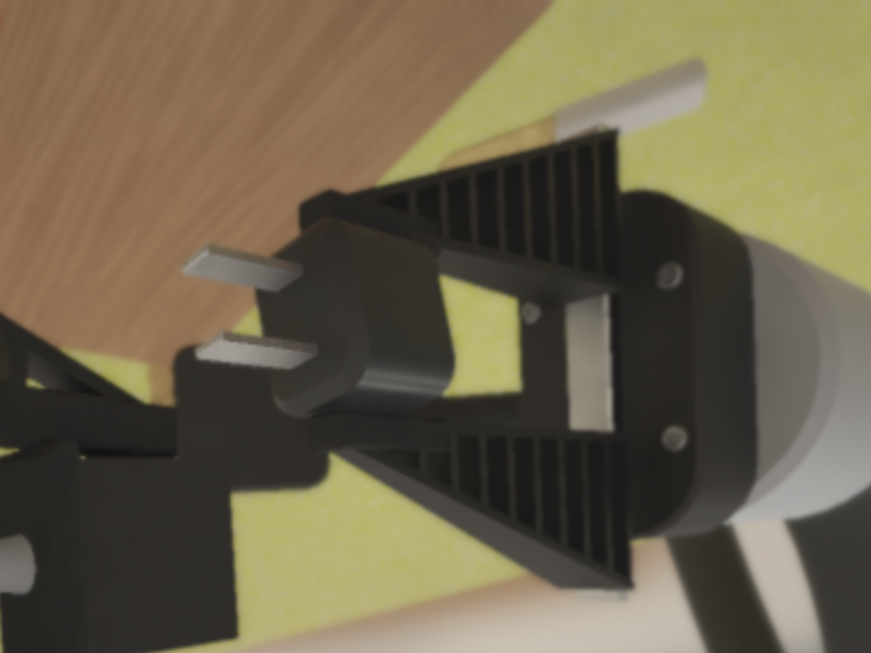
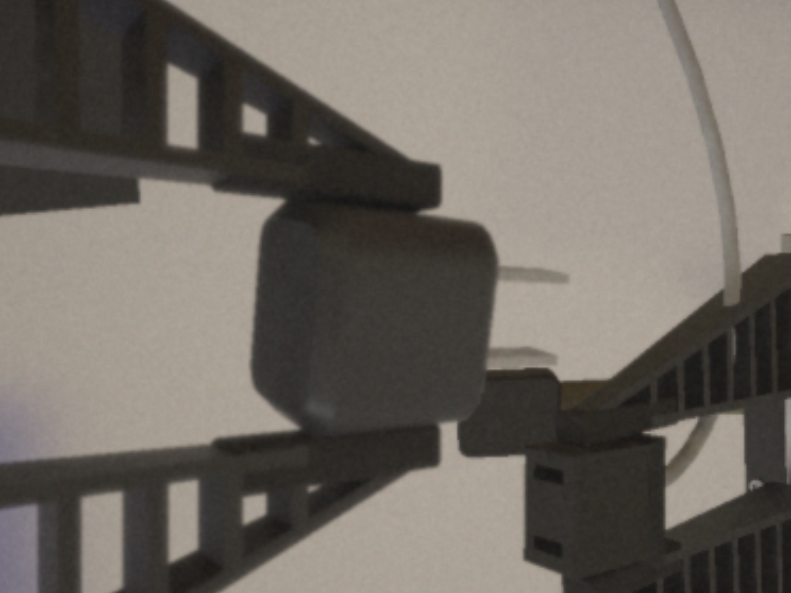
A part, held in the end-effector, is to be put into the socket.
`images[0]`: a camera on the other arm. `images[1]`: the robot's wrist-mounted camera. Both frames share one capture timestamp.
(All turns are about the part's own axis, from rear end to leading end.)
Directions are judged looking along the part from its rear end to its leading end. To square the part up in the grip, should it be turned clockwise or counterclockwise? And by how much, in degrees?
Counterclockwise, 10.8 degrees
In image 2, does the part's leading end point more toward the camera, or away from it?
Away
